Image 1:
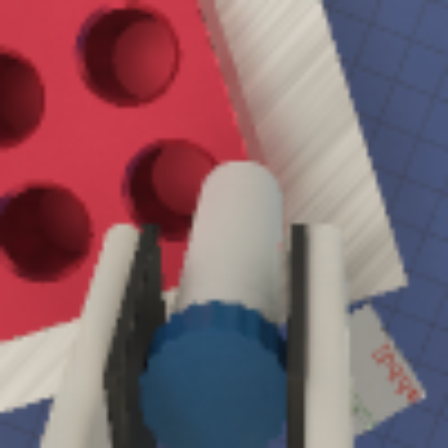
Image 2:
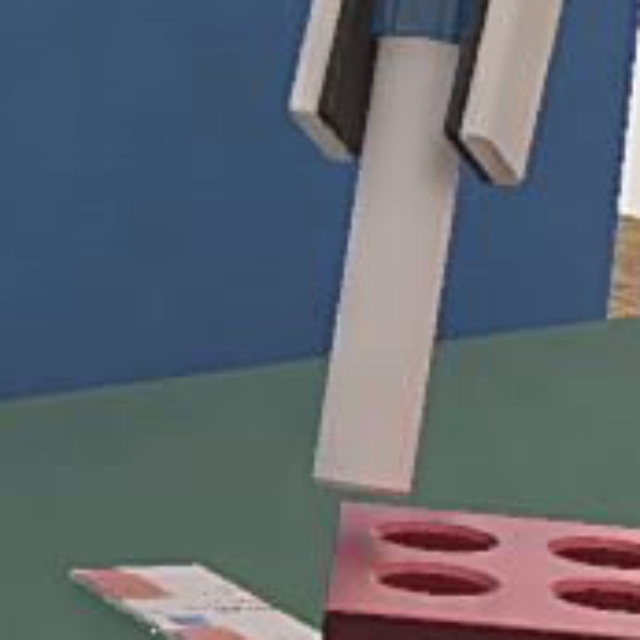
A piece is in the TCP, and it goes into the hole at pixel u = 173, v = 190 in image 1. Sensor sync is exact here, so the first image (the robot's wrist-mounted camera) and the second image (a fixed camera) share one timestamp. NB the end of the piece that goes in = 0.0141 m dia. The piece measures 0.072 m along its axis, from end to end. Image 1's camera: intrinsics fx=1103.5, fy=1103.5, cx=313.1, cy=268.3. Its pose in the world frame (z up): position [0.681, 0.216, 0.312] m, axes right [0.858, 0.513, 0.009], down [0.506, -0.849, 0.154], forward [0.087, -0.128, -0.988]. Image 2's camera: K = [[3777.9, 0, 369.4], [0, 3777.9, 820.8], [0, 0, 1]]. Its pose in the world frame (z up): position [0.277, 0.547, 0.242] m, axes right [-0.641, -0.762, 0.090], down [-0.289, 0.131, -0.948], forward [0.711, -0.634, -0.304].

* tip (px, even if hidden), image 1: (241, 197)
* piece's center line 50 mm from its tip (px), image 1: (225, 317)
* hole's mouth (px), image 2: (435, 536)
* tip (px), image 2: (360, 491)
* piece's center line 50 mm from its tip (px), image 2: (413, 145)
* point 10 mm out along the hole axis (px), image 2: (442, 468)
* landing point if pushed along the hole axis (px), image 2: (357, 521)
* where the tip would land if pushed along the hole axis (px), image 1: (243, 195)

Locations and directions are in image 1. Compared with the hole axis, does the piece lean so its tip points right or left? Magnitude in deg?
left, 0.6°

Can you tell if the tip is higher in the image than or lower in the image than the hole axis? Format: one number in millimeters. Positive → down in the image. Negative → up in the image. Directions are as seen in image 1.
1

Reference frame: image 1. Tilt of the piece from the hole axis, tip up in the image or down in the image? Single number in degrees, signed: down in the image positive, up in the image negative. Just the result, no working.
-13.2

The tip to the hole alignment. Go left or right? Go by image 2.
right

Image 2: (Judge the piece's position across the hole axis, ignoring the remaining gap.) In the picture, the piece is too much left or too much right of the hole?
Too much left

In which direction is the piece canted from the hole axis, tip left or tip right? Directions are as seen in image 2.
left

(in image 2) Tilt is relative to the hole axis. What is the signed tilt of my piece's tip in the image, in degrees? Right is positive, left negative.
-3.4°
